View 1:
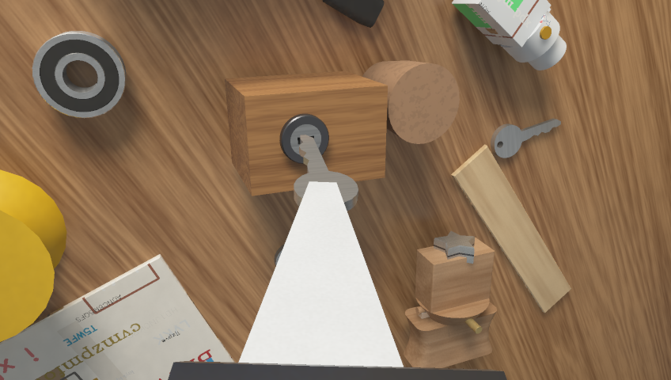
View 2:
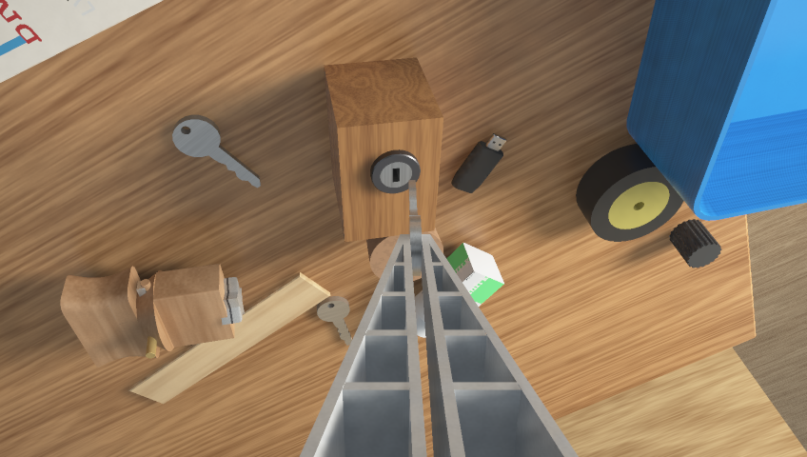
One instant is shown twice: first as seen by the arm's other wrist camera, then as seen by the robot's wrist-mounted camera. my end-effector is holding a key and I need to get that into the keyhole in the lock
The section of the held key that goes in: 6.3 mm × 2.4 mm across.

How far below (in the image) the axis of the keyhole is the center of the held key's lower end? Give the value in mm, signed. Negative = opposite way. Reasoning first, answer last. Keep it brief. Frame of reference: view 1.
Tip at [302, 137], keyhole at [305, 140]
Gap along the axis ≈ 10.1 mm
Pushed straight in, it lands at [295, 131]
Its miss has a component of 9.7 px up in the image
Scale that way ≈ 2.59 px/mm
Offset = 9.7 / 2.59 = 3.7 mm
So: -3.7

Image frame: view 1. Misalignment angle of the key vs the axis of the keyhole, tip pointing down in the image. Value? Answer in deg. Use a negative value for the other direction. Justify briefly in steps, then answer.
Tip at [302, 137]
30 mm back along its center line: [321, 180]
If it were straight, that would be at [332, 162]
The difference has a component of 17.7 px down in the image
At about 3.11 px/mm, that's 17.7 / 3.11 = 5.7 mm
Its back end leans asin(5.7 / 30) = 11° that way, so its tip points up in the image
So: -11

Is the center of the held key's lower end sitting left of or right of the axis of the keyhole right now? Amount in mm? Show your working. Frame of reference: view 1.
Tip at [302, 137], keyhole at [305, 140]
Gap along the axis ≈ 10.1 mm
Pushed straight in, it lands at [295, 131]
Its miss has a component of 10.8 px left
Scale that way ≈ 2.56 px/mm
Offset = 10.8 / 2.56 = 4.2 mm
So: left, 4.2 mm

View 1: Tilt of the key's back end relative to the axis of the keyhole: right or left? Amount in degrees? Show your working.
Tip at [302, 137]
30 mm back along its center line: [321, 180]
If it were straight, that would be at [332, 162]
The difference has a component of 10.5 px left
At about 3.11 px/mm, that's 10.5 / 3.11 = 3.4 mm
Its back end leans asin(3.4 / 30) = 7° that way, so its tip points right
So: left, 7°
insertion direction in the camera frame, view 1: [-0.34, -0.34, 0.88]
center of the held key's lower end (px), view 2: [412, 182]
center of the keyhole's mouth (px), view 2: [396, 175]
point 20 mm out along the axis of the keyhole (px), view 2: [406, 210]
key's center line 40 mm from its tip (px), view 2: [415, 252]
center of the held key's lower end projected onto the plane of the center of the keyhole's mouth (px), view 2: [406, 165]
